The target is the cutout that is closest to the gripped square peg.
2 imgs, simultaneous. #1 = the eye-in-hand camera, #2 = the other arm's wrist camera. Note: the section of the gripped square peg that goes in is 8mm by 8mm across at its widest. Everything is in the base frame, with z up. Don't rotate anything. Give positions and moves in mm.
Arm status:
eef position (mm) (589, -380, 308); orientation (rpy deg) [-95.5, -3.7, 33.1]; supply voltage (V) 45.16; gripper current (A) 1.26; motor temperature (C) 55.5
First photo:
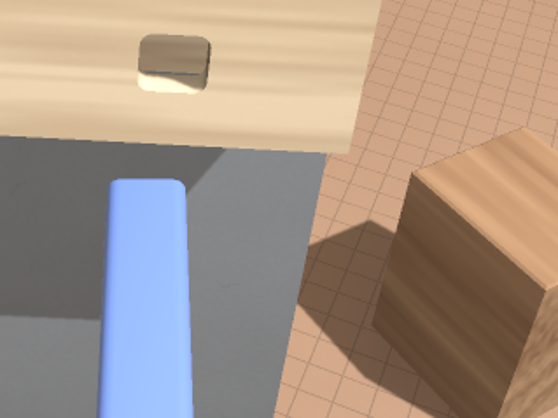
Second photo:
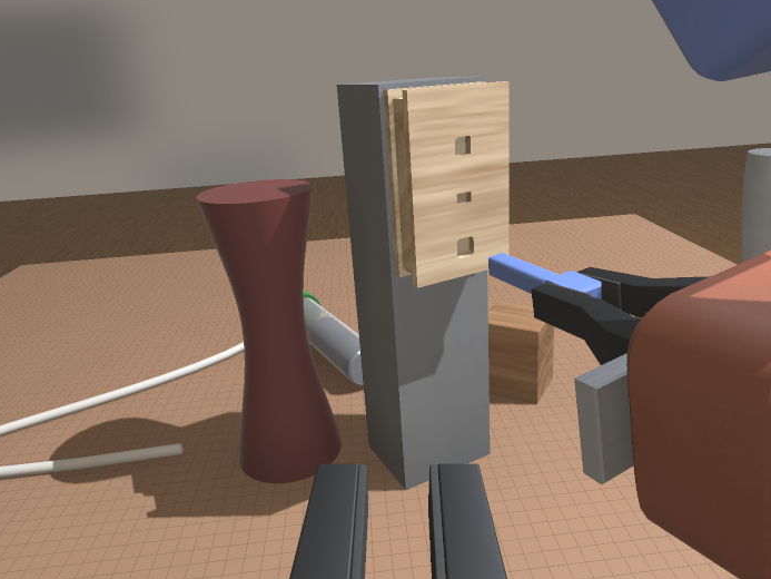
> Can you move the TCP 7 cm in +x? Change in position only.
(70, 0, 0)
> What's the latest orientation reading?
[-95.5, -3.7, 33.1]
